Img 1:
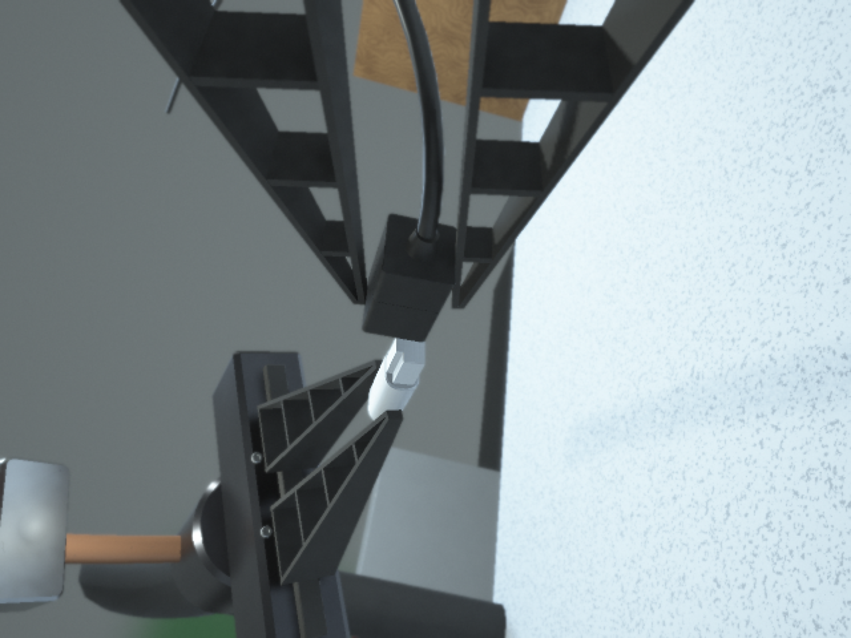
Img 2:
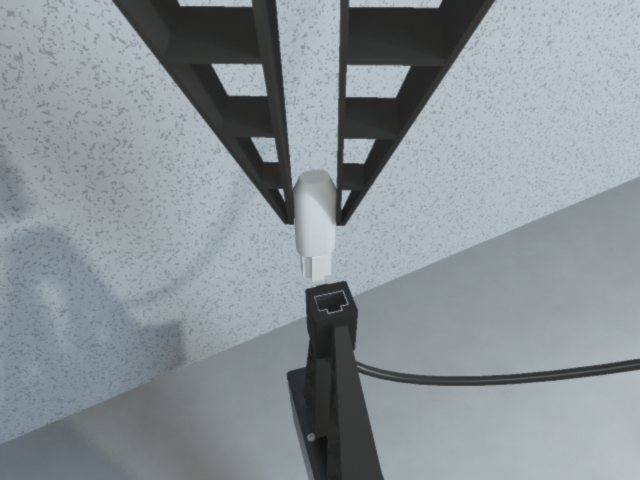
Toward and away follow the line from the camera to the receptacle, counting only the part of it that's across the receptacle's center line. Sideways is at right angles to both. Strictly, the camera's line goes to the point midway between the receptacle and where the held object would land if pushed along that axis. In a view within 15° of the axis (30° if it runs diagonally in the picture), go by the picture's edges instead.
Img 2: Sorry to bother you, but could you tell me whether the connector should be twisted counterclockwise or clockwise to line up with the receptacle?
Counterclockwise
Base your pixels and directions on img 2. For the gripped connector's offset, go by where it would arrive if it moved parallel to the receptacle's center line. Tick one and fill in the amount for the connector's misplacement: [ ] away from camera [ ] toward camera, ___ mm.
Away from camera, 7 mm
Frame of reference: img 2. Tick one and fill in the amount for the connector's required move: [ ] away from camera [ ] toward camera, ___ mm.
Toward camera, 7 mm
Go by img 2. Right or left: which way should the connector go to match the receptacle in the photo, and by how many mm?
Right, 6 mm
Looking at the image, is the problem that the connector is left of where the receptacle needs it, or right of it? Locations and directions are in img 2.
It's left of it.
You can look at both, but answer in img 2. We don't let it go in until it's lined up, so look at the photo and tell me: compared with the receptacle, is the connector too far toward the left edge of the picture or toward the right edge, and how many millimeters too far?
Toward the left edge, 6 mm
